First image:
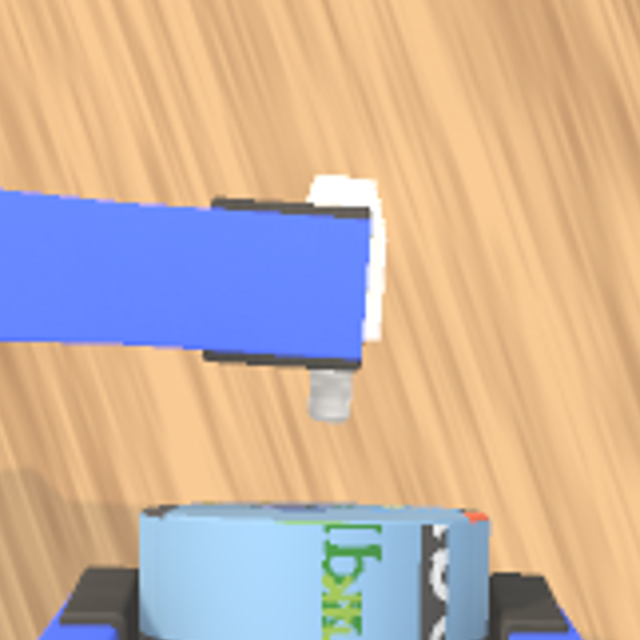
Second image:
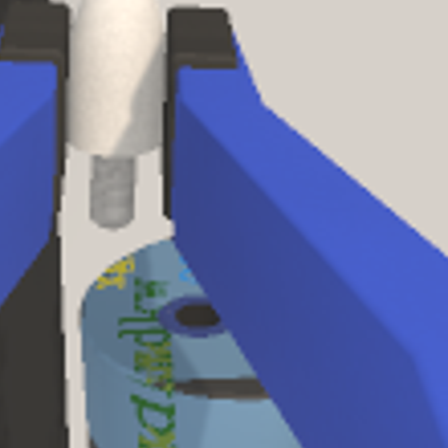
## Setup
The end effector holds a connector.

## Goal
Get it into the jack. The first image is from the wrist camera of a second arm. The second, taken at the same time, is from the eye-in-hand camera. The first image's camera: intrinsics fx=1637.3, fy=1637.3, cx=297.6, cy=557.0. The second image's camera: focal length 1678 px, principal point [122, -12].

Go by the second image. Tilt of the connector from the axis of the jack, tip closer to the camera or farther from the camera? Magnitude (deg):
closer, 3 degrees
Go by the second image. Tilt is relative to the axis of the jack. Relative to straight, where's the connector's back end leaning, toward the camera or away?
It's leaning away from the camera.
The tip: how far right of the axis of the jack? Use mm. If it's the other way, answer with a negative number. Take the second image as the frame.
-10.3
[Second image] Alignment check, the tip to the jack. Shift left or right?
right
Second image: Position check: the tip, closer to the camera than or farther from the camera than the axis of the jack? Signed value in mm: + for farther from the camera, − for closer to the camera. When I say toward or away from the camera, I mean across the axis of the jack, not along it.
4.4
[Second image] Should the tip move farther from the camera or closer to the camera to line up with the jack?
closer
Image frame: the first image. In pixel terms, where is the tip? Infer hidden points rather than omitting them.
[328, 421]
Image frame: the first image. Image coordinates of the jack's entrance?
[293, 507]
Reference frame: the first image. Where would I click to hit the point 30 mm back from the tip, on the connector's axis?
[344, 188]
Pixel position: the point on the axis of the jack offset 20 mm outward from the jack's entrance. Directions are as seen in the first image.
[295, 347]
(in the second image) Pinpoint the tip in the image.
[111, 223]
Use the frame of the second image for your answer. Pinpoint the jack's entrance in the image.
[200, 315]
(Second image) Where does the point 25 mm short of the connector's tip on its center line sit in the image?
[118, 29]
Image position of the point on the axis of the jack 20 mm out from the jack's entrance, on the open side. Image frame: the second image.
[193, 166]
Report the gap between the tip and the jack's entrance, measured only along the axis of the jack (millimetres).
10.9 mm
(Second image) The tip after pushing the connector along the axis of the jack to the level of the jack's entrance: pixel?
[116, 301]
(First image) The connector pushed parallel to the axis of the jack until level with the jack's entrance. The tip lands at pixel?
[327, 504]
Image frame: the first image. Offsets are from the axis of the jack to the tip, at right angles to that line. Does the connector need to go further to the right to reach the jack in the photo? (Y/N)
N
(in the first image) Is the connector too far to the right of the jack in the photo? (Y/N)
Y
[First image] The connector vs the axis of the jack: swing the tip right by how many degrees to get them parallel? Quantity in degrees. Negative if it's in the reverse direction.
3
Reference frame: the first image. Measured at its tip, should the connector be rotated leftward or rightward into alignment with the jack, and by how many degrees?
Rightward, 3°
